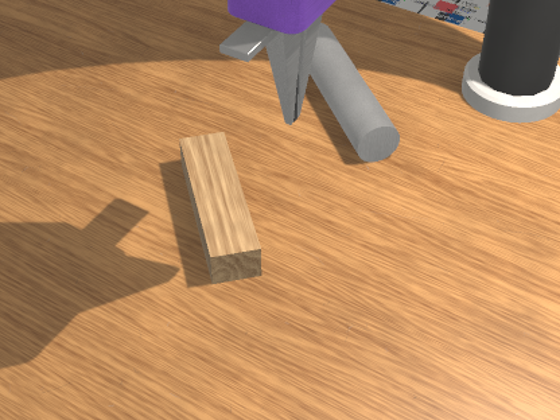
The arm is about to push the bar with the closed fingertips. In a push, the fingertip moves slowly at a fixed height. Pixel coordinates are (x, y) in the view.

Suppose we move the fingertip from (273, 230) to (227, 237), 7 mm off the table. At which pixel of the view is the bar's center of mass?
(218, 203)

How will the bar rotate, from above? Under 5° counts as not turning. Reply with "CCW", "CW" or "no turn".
CW
